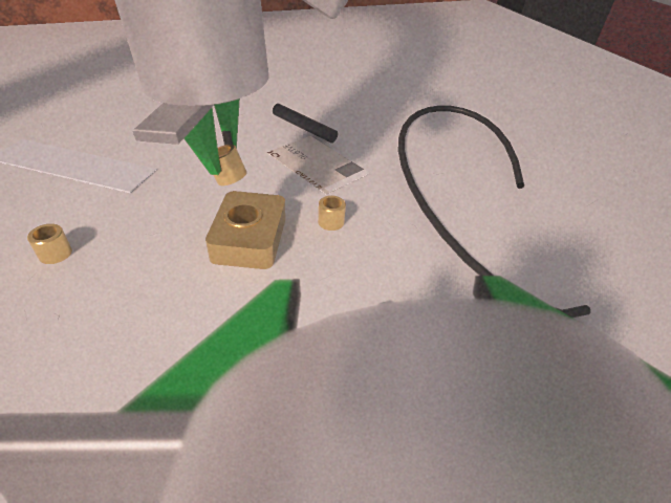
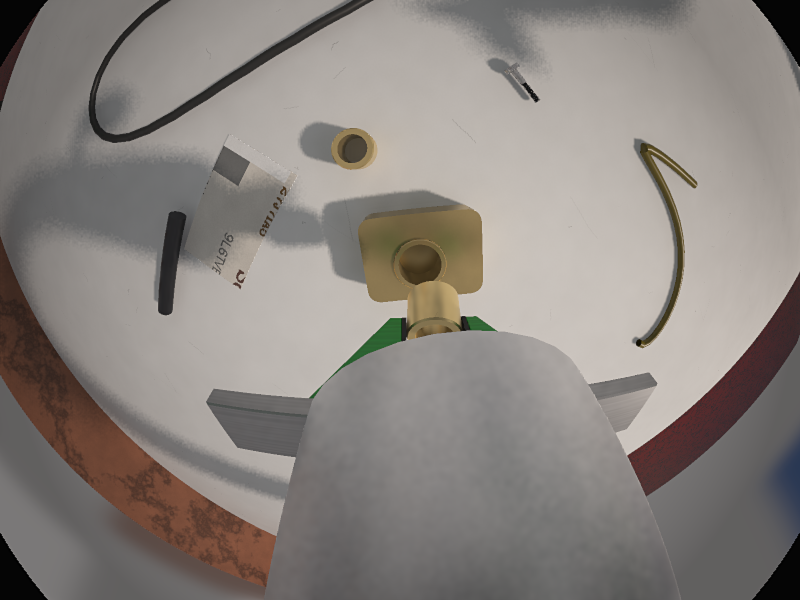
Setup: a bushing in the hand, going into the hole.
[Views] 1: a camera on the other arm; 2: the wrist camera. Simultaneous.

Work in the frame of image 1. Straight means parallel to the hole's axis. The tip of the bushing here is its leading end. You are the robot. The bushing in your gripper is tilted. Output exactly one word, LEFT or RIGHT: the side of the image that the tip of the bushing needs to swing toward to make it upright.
LEFT

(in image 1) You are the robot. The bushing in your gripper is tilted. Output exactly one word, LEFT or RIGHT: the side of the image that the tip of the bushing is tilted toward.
RIGHT

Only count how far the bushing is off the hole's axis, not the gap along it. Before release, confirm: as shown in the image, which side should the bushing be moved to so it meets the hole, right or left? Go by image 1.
Right

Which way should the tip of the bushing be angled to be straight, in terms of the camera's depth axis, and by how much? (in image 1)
Away from the camera, 11°

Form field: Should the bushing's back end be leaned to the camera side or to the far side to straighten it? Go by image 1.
The back end should be leaned 11° to the camera side.

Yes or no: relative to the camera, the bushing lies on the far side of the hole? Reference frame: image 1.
No

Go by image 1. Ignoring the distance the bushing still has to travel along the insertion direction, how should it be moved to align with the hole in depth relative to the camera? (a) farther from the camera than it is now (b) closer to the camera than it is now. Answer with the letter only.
a
